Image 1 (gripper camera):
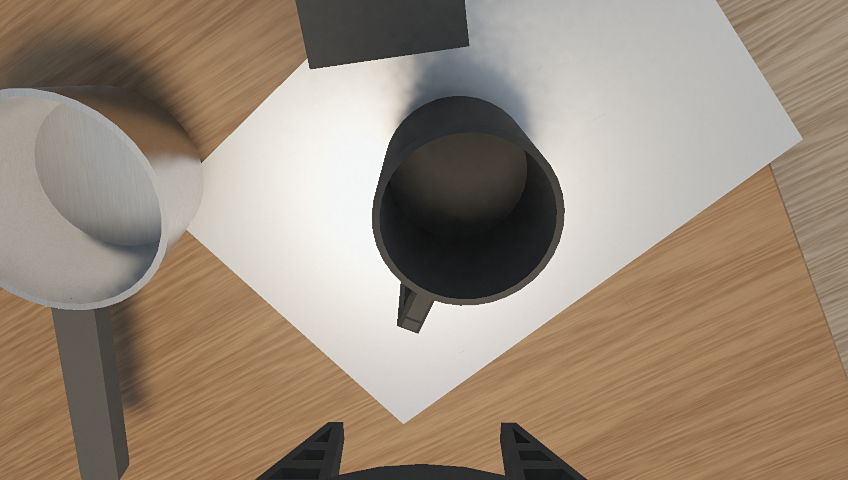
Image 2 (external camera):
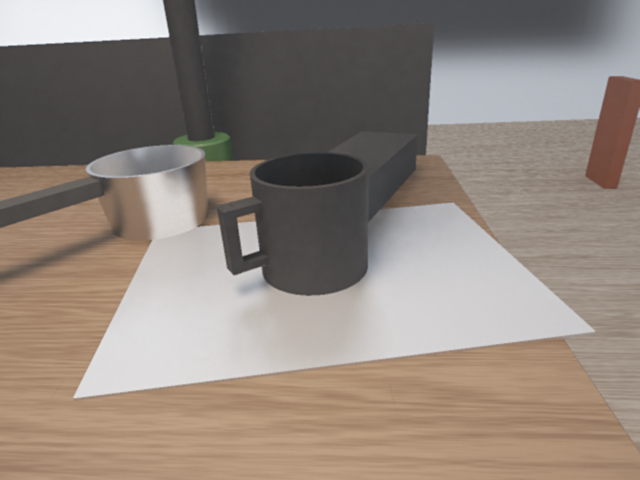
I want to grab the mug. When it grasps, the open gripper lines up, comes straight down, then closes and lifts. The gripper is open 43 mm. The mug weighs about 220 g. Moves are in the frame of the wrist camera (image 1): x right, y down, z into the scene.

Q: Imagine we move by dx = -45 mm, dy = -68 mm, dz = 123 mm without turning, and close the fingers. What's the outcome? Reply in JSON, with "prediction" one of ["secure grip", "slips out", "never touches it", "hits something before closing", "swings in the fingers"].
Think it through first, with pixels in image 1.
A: Open fingertips: (288, 207) and (375, 207)
Their height above the table: 53 mm
Way in: a finger hits the mug at (372, 222).
Answer: {"prediction": "hits something before closing"}

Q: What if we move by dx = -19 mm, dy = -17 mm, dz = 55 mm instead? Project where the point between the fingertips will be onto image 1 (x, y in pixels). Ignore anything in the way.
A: (372, 334)

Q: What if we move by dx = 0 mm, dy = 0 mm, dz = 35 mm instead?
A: (422, 395)
